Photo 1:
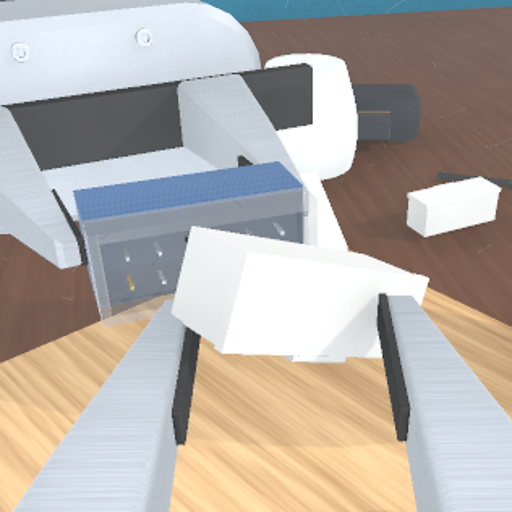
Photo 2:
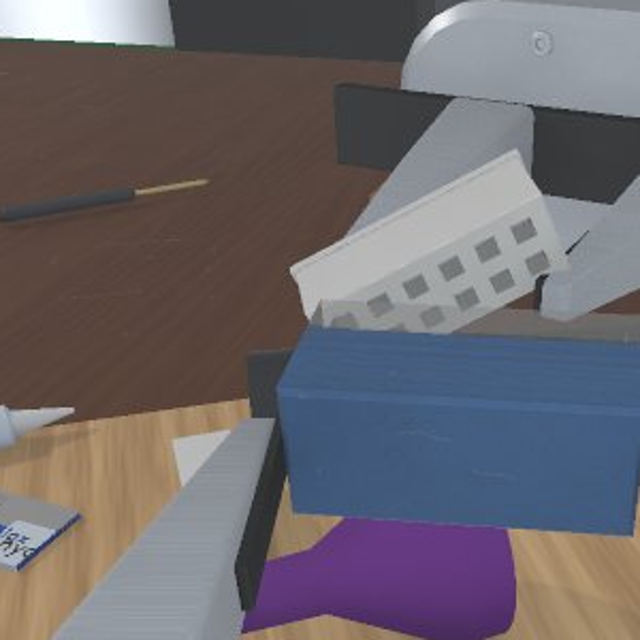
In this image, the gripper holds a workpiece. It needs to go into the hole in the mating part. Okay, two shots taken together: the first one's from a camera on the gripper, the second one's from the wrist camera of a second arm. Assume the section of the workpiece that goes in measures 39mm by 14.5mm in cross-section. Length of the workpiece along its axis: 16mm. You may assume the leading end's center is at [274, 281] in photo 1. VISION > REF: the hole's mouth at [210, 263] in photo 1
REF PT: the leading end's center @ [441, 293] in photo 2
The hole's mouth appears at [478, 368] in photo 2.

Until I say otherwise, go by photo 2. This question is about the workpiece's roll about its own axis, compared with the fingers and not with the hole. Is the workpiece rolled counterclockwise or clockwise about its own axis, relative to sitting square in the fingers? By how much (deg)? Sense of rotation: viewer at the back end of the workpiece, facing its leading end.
21 deg clockwise

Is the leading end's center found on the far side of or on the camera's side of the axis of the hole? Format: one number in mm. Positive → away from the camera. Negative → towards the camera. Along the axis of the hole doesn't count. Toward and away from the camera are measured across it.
-1.4

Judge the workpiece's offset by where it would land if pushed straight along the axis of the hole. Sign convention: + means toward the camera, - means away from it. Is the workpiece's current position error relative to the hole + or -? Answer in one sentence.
The error is +.

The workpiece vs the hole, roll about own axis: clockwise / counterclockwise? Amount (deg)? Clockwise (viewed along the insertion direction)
24 deg clockwise

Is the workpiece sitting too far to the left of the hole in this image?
Yes
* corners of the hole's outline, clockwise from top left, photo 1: [99, 244], [308, 211], [308, 280], [112, 316]
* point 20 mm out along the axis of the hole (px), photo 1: [239, 313]
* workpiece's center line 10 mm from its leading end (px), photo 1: [311, 300]
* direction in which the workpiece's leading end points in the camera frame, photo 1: [-0.62, -0.37, 0.69]
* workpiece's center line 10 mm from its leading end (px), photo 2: [428, 262]
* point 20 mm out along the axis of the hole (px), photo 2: [491, 304]
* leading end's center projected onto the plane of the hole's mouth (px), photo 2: [426, 346]
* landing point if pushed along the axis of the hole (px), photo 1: [247, 242]
